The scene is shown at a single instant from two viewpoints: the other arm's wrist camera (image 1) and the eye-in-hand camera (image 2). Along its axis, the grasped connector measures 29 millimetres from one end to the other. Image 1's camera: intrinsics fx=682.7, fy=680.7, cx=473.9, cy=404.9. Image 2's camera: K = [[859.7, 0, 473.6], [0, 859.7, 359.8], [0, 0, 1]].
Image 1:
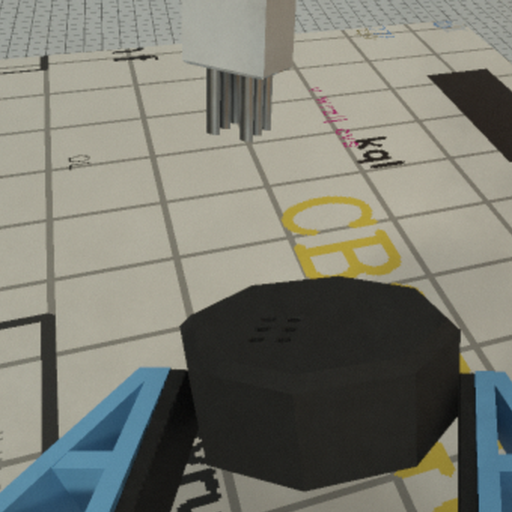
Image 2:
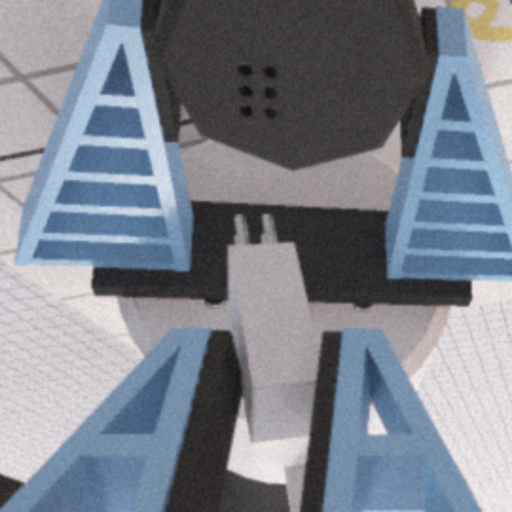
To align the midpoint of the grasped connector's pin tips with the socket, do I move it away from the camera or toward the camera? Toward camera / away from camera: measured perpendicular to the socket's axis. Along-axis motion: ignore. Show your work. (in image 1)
Image 1: tip at (240, 131), socket at (275, 328)
Image 2: tip at (252, 237), socket at (258, 92)
Let g be the gap along the axis, d the offset away from image 1's camera, and s the offset to the right in image 1
s ≈ -1.2 mm
In image 1 it looks 22.2 mm out along the axis: 0.92 g + 0.38 d = 22.2
In image 2 it looks 18.6 mm out along the axis: 0.56 g - 0.78 d - 0.27 s = 18.6
Solving: g = 26.1 mm, d = -4.7 mm
Answer: away

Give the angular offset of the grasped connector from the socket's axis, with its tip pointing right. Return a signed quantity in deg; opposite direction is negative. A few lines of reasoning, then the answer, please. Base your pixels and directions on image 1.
Tip at (240, 131)
10 mm back along its center line: (241, 31)
If it were straight, that would be at (226, 29)
The difference has a component of 15.2 px right
At about 10.06 px/mm, that's 15.2 / 10.06 = 1.5 mm
Its back end leans asin(1.5 / 10) = 9° that way, so its tip points left
Answer: -9

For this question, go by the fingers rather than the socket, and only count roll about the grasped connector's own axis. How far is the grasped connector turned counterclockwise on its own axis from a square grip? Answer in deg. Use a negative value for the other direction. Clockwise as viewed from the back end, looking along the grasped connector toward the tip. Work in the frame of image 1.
-11

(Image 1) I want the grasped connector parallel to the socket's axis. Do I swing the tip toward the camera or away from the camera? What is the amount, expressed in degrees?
toward, 5°

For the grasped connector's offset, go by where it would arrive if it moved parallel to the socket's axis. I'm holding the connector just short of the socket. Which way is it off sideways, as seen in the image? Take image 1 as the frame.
Left.

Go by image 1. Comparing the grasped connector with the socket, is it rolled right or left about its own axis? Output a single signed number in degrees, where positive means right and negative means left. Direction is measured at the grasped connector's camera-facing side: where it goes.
-3

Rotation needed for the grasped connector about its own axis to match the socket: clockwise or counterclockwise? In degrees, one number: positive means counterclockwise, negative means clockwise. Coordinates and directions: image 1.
3
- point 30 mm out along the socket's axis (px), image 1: (245, 88)
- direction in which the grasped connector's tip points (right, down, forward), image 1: [-0.20, 0.83, 0.51]
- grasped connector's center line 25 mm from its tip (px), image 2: (282, 388)
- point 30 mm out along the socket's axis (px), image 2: (250, 230)
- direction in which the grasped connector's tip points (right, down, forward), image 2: [-0.28, -0.79, 0.54]
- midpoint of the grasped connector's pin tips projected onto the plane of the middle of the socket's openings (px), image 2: (259, 120)
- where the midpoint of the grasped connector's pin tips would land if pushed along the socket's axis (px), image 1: (267, 343)

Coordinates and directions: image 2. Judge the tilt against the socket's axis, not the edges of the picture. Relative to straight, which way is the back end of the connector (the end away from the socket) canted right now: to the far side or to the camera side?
Far side

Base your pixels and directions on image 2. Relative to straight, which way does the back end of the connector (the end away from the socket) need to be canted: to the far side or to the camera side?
Camera side
